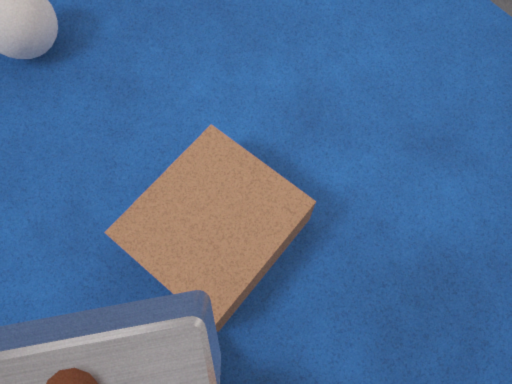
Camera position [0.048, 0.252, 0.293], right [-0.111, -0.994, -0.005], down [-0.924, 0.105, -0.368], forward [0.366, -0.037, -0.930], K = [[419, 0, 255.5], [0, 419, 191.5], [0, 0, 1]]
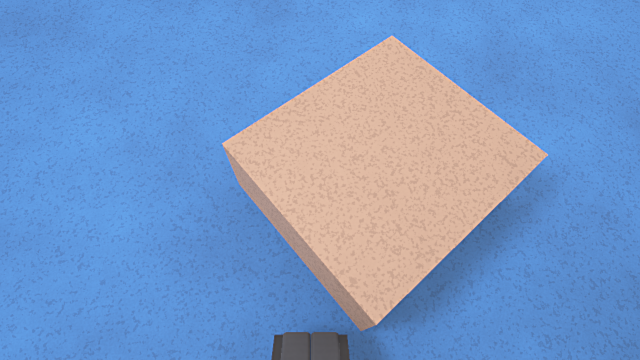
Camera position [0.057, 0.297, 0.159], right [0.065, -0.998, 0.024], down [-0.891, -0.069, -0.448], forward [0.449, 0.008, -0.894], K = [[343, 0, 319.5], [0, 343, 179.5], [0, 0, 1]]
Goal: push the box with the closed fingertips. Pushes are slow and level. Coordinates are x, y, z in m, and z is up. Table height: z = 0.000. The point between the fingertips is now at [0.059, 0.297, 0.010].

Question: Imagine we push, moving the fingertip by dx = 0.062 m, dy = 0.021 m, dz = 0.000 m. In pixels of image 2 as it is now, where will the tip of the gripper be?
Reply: [276, 196]

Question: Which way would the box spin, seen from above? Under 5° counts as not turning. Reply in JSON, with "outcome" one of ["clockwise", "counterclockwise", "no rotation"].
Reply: {"outcome": "clockwise"}
